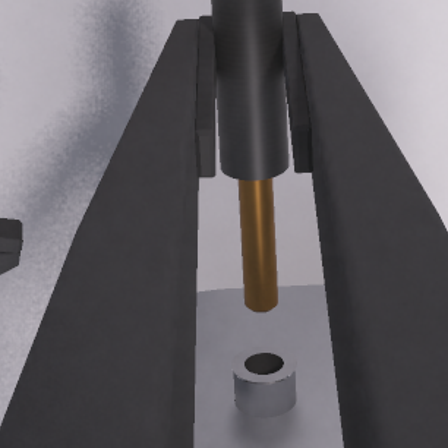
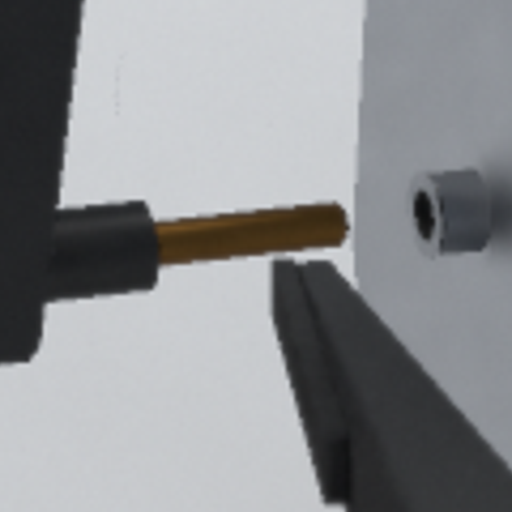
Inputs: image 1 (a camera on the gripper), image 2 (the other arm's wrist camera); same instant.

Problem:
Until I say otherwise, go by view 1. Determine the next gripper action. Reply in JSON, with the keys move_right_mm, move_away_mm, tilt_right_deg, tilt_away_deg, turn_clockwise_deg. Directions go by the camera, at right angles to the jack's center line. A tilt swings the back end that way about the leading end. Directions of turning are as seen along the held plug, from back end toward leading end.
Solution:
{"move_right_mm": 0.0, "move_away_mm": 0.1, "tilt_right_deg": 0, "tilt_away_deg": 0, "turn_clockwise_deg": 0}
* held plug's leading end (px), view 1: (261, 306)
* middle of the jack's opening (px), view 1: (264, 364)
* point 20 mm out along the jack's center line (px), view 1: (257, 210)
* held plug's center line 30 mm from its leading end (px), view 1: (249, 67)
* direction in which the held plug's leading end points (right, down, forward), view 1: [0.05, 0.97, 0.26]
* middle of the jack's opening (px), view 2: (424, 215)
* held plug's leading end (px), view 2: (343, 223)
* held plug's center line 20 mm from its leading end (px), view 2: (124, 247)
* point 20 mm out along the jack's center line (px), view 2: (208, 238)
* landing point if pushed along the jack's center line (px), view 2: (424, 214)
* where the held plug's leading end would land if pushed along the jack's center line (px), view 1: (264, 364)
